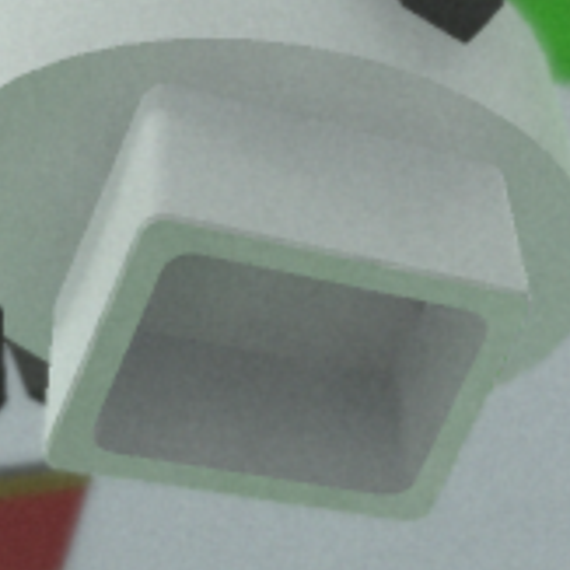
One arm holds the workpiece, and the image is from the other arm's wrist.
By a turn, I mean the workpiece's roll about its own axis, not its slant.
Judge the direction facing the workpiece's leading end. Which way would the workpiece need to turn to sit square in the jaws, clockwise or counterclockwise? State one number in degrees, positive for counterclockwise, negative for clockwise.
-17
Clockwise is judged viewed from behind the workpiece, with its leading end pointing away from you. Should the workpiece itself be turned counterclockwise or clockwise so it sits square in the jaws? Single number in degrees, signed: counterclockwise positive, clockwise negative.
17
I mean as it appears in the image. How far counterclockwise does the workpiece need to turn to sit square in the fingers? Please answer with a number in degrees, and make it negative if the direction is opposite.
-17
